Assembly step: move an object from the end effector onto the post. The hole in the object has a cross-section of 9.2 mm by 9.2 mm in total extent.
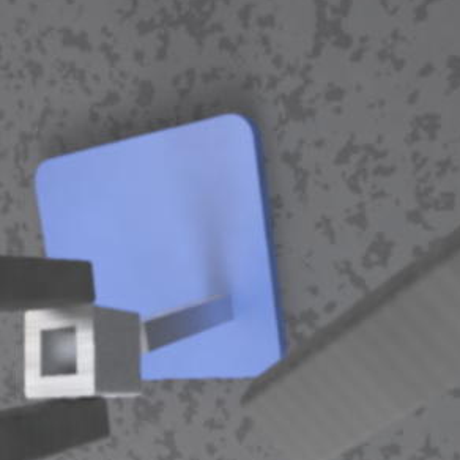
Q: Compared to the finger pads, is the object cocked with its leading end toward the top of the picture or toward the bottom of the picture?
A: down
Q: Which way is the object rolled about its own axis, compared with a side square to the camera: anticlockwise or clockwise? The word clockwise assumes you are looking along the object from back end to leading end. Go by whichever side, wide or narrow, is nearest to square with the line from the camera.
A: anticlockwise
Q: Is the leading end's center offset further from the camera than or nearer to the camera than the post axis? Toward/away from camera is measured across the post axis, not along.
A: further
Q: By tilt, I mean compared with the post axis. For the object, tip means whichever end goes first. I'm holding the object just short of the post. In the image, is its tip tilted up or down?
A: Down
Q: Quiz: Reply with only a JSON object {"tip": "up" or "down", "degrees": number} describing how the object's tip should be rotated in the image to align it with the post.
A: {"tip": "up", "degrees": 15}
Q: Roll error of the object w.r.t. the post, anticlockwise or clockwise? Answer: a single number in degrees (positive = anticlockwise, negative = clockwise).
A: 2
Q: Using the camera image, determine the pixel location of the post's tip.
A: (133, 338)
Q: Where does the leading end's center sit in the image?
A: (107, 355)
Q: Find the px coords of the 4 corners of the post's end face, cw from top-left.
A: (118, 323), (143, 321), (148, 352), (123, 353)
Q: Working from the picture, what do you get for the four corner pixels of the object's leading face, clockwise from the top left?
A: (75, 319), (140, 311), (142, 395), (76, 398)
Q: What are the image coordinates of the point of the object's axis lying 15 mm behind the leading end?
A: (60, 351)
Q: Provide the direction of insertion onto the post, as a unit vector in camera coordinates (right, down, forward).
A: [0.54, -0.20, 0.82]
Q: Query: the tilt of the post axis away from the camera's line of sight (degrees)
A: 36 degrees
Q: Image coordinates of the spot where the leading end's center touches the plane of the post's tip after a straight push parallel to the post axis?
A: (119, 351)
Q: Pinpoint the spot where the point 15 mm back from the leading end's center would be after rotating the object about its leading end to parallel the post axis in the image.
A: (61, 372)
